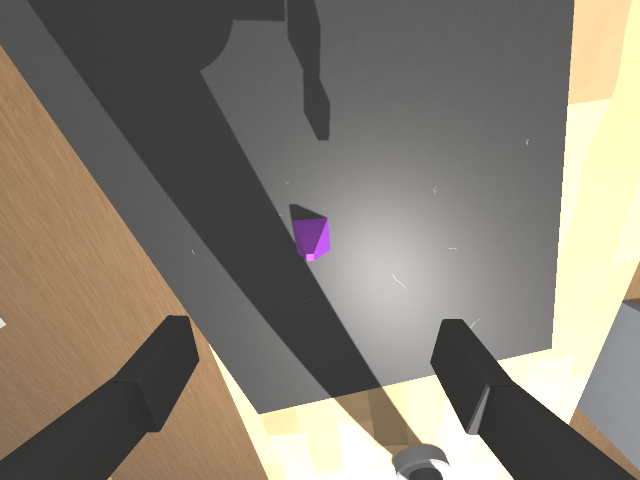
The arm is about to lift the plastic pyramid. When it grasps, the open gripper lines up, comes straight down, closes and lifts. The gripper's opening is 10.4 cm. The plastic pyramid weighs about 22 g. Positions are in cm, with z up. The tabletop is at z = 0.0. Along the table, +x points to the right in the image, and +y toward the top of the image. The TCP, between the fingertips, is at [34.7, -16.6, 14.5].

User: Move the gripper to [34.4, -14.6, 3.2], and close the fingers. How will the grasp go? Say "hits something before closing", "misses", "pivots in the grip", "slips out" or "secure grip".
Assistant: misses

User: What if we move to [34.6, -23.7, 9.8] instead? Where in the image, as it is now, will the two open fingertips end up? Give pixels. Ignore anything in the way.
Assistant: [245, 363] and [386, 364]

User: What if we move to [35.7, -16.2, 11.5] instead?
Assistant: [239, 290] and [429, 293]
